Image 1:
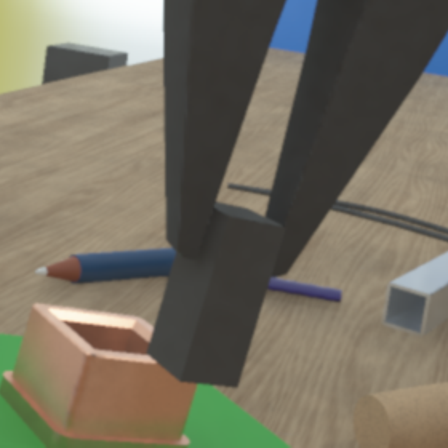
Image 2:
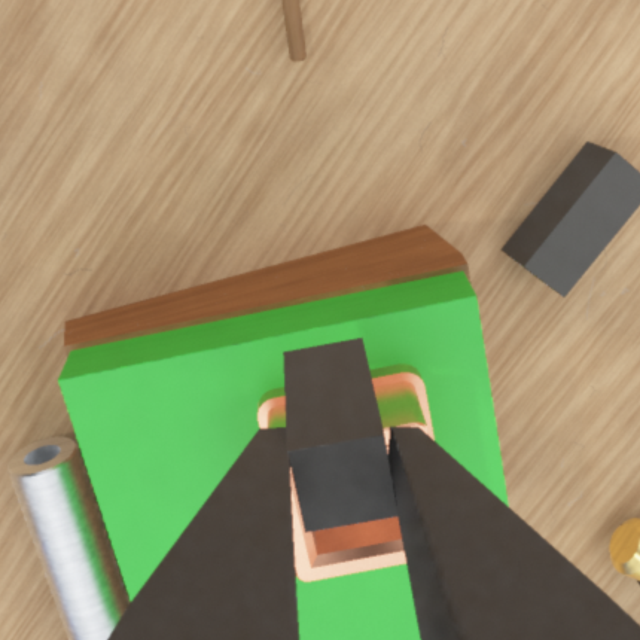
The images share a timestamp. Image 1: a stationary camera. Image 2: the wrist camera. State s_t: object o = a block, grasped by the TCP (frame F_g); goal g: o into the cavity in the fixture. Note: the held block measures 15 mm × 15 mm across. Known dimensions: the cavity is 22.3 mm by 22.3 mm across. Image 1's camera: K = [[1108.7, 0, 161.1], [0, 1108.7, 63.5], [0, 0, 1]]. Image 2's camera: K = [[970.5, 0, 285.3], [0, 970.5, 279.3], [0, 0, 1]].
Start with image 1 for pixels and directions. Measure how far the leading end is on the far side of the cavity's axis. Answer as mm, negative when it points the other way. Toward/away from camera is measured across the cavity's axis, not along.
-25.4
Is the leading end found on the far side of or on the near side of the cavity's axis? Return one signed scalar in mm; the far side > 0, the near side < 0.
-25.4
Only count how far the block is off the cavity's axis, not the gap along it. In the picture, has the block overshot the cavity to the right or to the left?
It has overshot to the right.
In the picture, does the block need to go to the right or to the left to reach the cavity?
It needs to go to the left.
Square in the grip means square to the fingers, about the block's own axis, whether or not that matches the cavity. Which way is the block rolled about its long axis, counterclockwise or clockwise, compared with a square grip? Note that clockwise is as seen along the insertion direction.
counterclockwise
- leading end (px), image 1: (191, 371)
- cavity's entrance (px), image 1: (116, 333)
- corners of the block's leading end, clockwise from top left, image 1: (145, 353), (201, 360), (237, 388), (179, 382)
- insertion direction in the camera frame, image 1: [-0.28, 0.96, 0.02]
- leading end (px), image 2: (329, 379)
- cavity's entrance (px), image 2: (360, 505)
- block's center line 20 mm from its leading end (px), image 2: (336, 433)
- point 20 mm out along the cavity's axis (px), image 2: (370, 567)
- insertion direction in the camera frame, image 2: [-0.02, -0.35, 0.93]
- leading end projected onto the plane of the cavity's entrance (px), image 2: (328, 370)
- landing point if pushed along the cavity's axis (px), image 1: (185, 388)
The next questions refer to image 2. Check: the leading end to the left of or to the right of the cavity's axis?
left
